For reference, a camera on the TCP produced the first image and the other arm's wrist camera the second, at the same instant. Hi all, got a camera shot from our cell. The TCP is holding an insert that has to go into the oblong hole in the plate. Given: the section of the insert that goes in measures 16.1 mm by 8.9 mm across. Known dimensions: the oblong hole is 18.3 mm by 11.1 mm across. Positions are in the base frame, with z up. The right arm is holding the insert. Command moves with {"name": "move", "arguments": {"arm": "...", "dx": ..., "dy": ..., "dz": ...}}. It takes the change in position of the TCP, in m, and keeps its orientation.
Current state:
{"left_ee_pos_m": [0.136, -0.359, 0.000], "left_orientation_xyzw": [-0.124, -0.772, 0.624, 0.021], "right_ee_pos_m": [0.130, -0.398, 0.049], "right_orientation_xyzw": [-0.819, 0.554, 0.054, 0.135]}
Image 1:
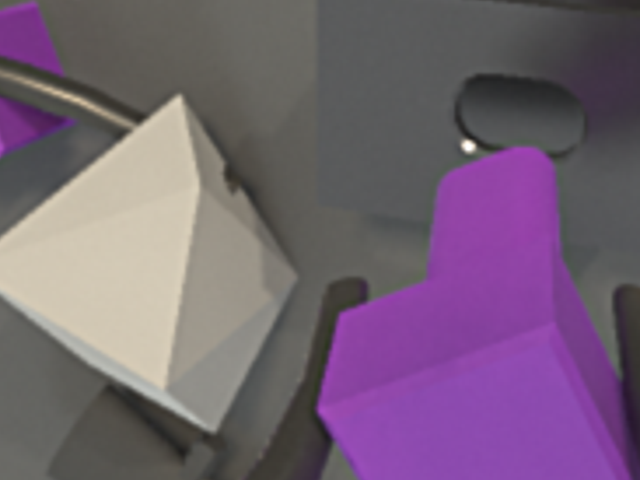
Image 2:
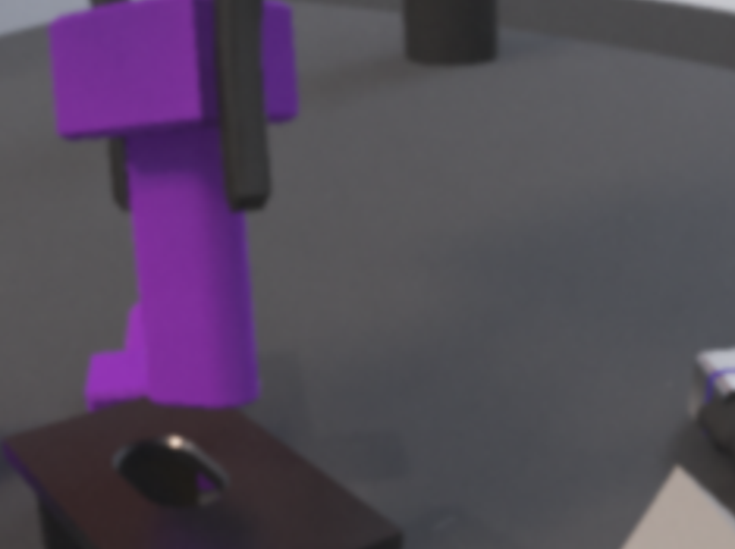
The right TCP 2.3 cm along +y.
{"name": "move", "arguments": {"arm": "right", "dx": 0.000, "dy": 0.023, "dz": 0.000}}
